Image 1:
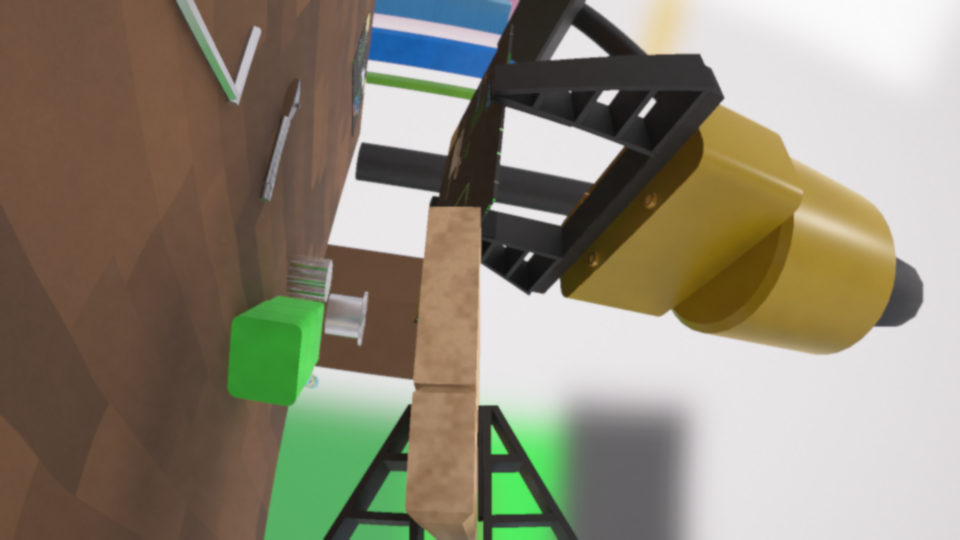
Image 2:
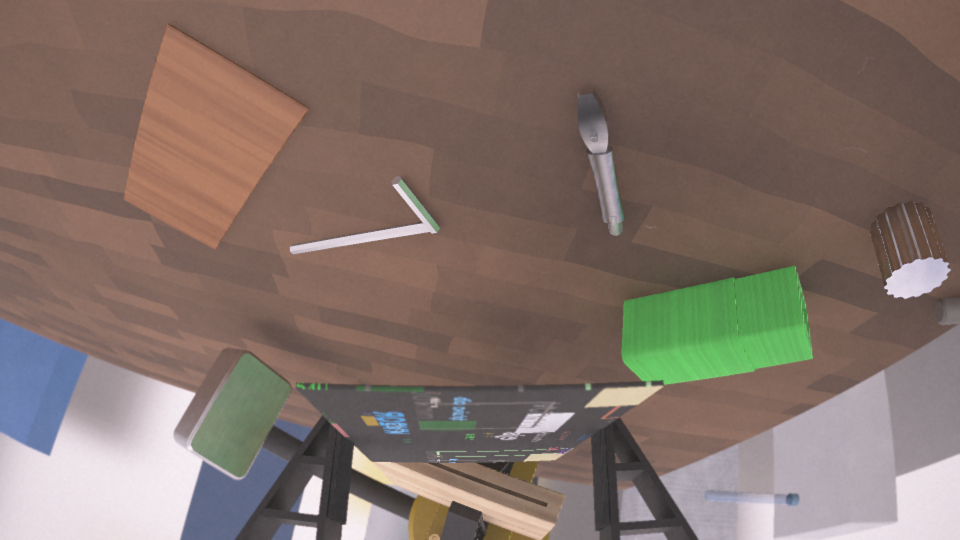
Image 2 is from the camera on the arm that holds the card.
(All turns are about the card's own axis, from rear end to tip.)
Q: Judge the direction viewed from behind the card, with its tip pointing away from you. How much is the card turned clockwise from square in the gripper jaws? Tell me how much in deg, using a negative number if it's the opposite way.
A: -2
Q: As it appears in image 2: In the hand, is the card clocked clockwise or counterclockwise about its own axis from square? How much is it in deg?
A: 2° counterclockwise
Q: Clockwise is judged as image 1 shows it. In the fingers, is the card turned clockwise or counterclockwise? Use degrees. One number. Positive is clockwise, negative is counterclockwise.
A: +2
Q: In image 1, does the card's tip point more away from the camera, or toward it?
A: toward
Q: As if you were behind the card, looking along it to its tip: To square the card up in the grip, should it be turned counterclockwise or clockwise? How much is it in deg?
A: 2° clockwise
